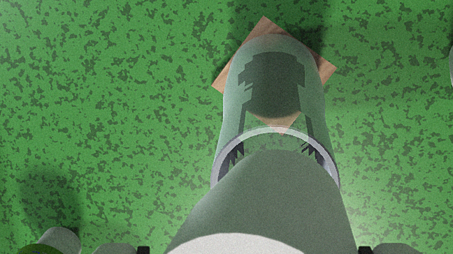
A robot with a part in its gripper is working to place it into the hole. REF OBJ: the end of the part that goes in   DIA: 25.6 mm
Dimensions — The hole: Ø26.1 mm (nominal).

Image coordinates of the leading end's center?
[280, 206]

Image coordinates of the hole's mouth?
[274, 186]

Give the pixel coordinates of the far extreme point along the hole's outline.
[275, 237]

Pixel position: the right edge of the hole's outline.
[332, 186]

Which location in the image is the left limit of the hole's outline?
[217, 185]

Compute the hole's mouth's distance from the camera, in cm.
13.8 cm

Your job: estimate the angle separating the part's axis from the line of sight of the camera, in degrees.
29°

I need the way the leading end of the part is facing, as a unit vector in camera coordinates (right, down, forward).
[0.25, -0.25, 0.93]

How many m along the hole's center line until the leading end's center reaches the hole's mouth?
0.0336 m

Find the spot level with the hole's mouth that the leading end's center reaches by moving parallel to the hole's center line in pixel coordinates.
[278, 134]

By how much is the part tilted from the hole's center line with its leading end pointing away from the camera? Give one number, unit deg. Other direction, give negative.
0

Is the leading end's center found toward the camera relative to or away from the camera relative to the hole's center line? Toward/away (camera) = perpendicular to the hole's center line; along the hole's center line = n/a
Toward

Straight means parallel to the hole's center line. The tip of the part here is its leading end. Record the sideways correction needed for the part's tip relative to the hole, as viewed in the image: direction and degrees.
Left, 8°

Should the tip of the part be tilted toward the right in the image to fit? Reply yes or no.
no

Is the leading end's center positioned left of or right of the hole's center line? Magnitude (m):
Right, 0.0011 m

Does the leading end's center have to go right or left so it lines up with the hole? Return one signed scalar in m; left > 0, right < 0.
0.0011

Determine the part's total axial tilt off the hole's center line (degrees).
8°
